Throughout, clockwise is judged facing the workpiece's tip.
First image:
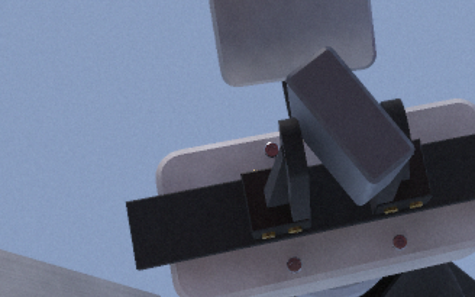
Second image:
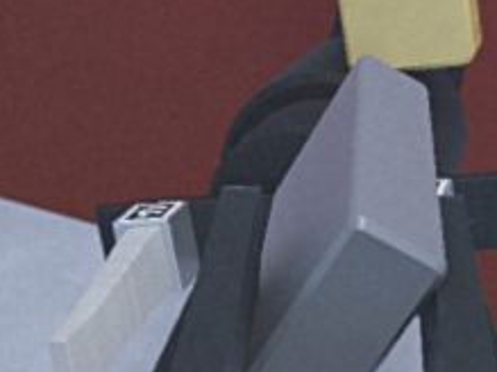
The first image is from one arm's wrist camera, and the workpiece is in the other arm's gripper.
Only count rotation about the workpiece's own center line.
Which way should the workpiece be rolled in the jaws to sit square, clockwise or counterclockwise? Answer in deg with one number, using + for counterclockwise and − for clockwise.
-28
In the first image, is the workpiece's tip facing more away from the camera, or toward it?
toward
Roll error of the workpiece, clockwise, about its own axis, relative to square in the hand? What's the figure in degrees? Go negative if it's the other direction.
-28
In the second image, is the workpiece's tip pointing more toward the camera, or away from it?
away
